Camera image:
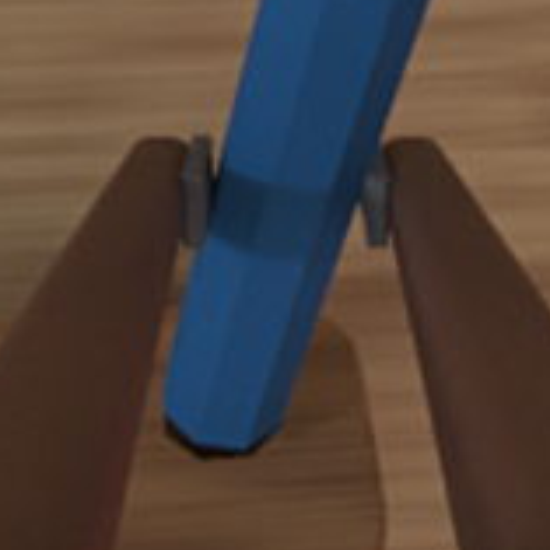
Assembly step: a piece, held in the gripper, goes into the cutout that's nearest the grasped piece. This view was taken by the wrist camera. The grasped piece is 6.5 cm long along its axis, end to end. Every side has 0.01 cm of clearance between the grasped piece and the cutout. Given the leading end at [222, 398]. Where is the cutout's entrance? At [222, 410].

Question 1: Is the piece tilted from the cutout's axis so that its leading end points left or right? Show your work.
Leading end at [222, 398]
50 mm back along its center line: [320, 73]
If it were straight, that would be at [203, 63]
The difference has a component of 116.0 px right
At about 10.62 px/mm, that's 116.0 / 10.62 = 10.9 mm
Its rear end leans asin(10.9 / 50) = 13° that way, so its leading end points left
=> Left
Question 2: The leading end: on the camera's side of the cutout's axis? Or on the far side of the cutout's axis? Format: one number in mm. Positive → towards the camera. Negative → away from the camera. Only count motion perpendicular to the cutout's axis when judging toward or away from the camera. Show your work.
Leading end at [222, 398], cutout at [222, 410]
Gap along the axis ≈ 3.5 mm
Pushed straight in, it lands at [223, 416]
Its miss has a component of 6.5 px towards the camera
Scale that way ≈ 6.68 px/mm
Offset = 6.5 / 6.68 = 1.0 mm
=> +1.0
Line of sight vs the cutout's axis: 38°
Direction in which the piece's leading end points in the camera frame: [-0.21, 0.71, 0.67]
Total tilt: 13°
